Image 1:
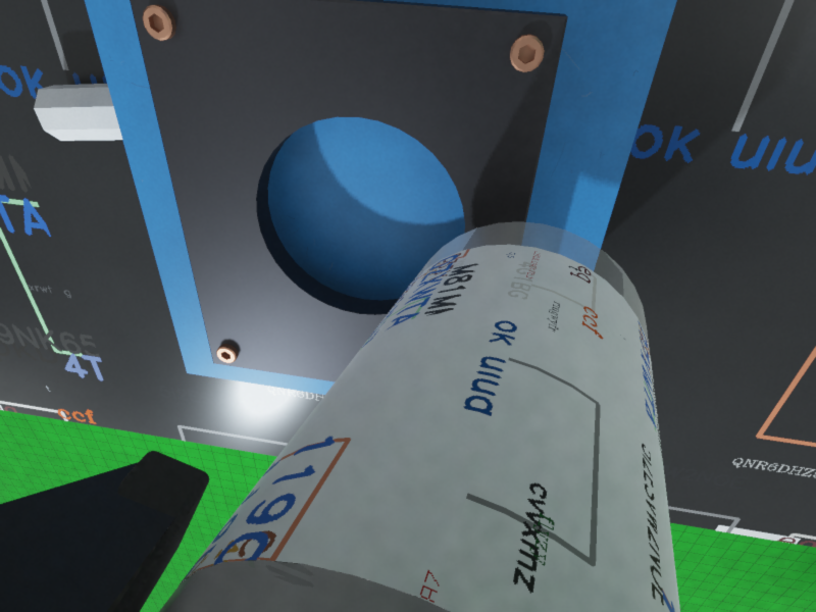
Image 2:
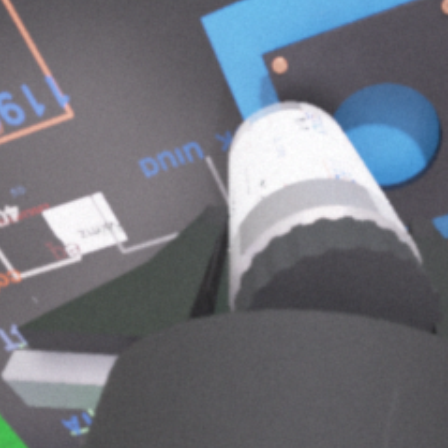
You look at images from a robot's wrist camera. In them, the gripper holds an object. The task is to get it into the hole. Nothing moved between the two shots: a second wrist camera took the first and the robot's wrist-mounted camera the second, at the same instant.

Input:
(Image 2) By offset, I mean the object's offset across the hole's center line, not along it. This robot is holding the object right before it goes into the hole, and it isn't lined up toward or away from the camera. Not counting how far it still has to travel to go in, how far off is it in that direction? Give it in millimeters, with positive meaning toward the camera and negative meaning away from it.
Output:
-1.5 mm

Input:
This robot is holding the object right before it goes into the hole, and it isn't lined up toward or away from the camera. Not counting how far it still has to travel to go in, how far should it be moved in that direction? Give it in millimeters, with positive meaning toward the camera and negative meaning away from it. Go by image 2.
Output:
+1.5 mm

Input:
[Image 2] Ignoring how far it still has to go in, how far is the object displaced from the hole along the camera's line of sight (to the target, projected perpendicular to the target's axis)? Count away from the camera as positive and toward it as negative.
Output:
+1.5 mm

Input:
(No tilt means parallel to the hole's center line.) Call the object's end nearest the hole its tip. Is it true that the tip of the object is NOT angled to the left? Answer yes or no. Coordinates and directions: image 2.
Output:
no

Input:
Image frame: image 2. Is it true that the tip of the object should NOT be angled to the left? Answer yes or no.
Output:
yes

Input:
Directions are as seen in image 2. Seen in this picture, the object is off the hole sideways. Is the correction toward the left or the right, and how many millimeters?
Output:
Toward the right, 36.9 mm

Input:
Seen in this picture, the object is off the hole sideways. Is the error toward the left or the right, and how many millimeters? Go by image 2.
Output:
Toward the left, 36.9 mm
